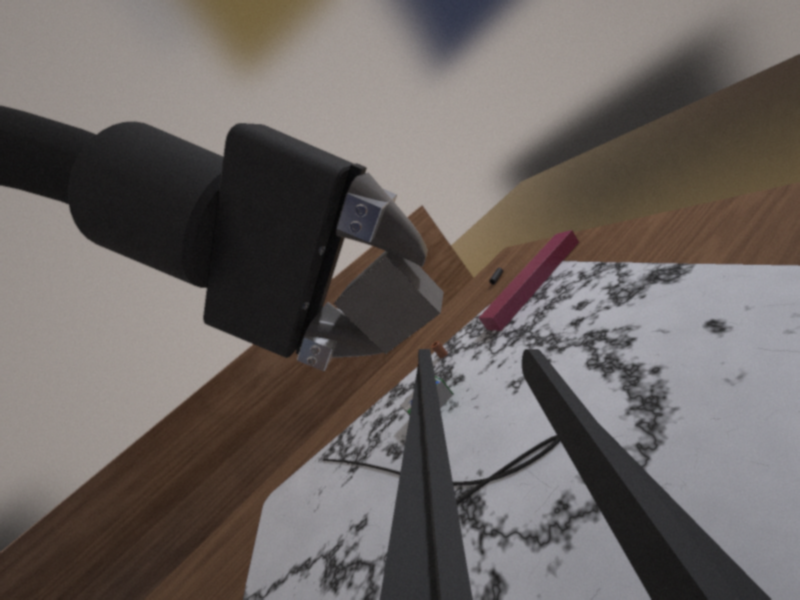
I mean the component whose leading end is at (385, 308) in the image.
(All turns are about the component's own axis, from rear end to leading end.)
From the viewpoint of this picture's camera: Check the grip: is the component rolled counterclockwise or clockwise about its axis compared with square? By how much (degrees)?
clockwise, 25 degrees

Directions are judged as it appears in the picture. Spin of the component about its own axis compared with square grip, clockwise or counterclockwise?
clockwise

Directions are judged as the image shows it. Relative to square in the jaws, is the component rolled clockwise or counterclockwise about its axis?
clockwise

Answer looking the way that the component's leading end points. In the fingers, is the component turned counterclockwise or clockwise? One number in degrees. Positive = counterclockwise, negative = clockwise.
25
